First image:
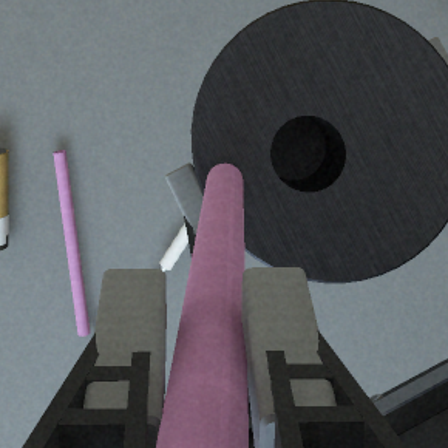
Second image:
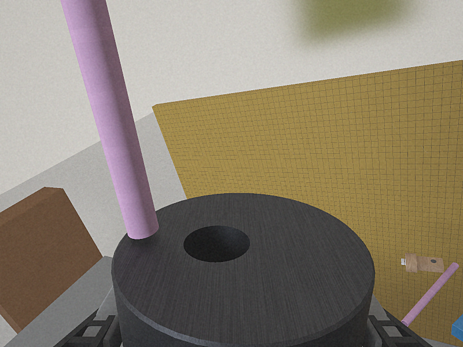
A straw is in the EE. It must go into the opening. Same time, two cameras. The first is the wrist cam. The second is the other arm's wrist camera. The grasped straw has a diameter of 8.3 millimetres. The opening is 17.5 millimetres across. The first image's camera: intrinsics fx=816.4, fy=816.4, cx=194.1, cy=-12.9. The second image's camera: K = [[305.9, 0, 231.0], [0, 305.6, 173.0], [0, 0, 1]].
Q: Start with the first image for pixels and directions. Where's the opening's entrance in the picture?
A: (308, 153)
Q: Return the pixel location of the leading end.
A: (224, 181)
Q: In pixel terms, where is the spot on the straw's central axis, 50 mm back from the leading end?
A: (219, 244)
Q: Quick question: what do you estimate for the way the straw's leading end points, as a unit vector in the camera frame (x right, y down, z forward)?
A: [0.05, 0.03, 1.00]
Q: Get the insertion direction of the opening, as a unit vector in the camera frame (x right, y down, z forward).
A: [0.00, 0.14, 0.99]
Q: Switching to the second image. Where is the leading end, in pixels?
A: (143, 229)
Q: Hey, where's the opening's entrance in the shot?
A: (216, 242)
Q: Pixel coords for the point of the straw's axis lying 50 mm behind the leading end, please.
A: (90, 26)
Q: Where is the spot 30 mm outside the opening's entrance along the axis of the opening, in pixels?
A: (214, 129)
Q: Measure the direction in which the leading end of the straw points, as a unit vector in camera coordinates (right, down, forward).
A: [0.10, 0.91, 0.41]
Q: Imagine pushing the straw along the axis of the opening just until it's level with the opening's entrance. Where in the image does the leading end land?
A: (144, 235)
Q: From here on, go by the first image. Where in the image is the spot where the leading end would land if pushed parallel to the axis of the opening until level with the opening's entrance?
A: (224, 180)
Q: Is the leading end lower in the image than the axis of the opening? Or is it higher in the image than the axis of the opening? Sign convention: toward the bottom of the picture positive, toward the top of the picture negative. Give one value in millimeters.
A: 6.1
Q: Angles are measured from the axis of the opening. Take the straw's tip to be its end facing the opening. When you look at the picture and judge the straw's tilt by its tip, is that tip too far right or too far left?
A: The tip is too far right.
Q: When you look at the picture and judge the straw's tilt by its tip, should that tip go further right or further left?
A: The tip should go further left.
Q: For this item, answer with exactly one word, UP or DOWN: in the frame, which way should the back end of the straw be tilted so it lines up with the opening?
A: UP
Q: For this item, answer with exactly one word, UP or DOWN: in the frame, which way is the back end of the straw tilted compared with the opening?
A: DOWN
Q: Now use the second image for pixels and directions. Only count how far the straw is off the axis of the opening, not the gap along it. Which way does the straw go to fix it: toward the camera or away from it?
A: Toward the camera, 7.0 mm.
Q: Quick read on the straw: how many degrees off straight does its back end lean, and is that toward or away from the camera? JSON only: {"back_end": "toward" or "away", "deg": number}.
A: {"back_end": "toward", "deg": 3}
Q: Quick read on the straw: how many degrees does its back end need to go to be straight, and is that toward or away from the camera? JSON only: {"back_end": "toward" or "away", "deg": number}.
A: {"back_end": "away", "deg": 3}
